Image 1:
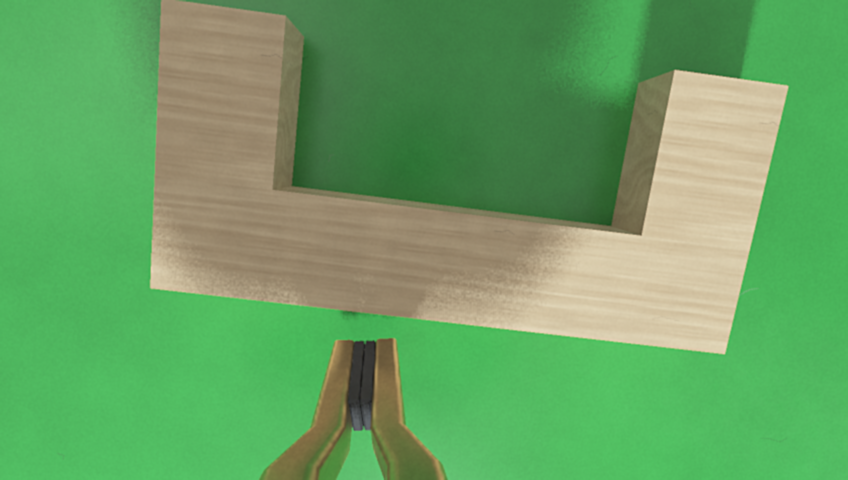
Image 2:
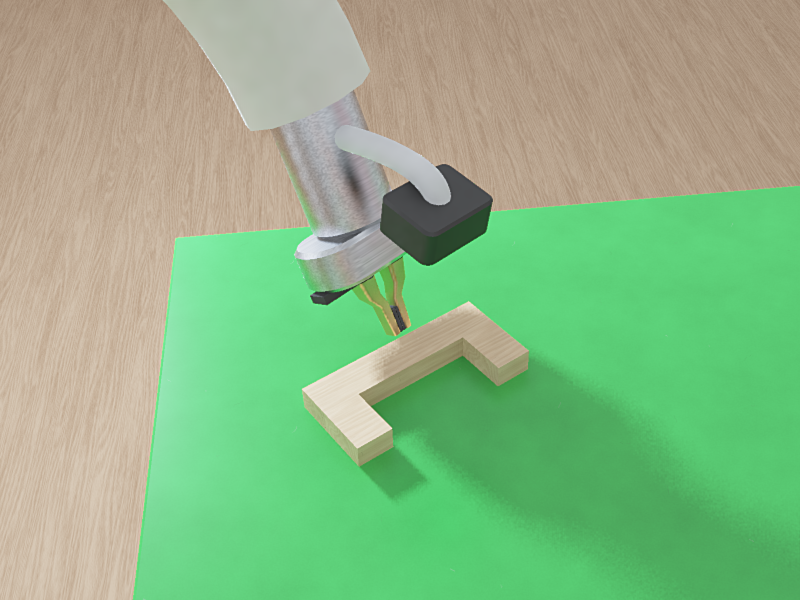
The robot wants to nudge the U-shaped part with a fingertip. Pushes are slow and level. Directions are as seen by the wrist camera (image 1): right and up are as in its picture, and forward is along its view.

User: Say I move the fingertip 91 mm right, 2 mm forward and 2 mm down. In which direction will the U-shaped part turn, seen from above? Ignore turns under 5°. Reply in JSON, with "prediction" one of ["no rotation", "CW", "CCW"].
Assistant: {"prediction": "no rotation"}

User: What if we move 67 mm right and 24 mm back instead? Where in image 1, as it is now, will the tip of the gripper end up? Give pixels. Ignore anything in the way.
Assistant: (730, 388)

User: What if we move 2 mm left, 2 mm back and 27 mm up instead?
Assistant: (356, 236)
